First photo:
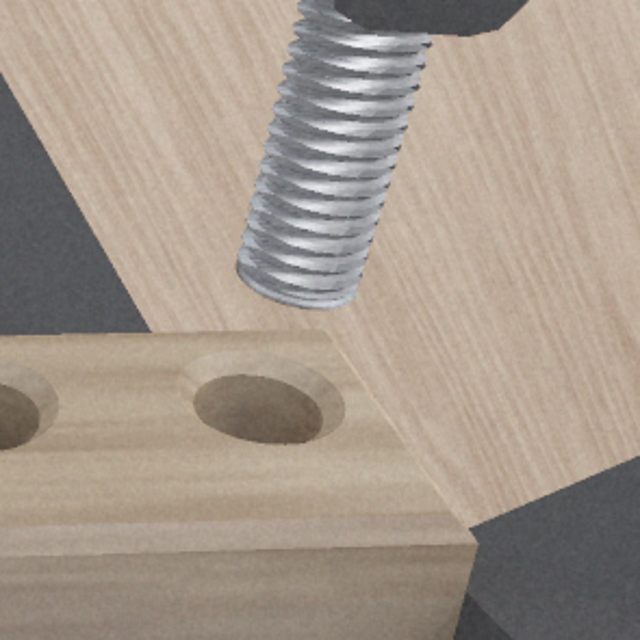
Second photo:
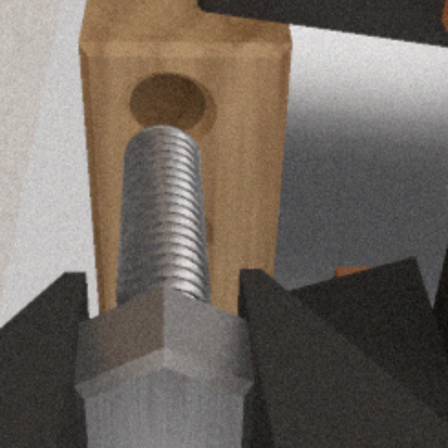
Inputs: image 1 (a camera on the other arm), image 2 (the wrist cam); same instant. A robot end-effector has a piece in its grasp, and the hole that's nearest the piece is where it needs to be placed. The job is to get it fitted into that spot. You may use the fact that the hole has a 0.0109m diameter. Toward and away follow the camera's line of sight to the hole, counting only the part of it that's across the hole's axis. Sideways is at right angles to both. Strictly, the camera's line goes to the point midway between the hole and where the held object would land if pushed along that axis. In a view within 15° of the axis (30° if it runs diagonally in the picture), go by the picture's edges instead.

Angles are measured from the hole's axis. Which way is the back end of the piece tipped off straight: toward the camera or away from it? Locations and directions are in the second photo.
The back end is tipped toward the camera.
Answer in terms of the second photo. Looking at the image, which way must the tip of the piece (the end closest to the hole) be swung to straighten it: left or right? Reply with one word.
right
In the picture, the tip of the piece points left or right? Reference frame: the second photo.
left
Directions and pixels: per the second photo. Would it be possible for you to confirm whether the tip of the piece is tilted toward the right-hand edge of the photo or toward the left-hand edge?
It is tilted toward the left-hand edge.
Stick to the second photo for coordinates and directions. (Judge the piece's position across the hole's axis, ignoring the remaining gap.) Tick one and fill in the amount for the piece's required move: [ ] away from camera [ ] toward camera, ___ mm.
Away from camera, 2 mm
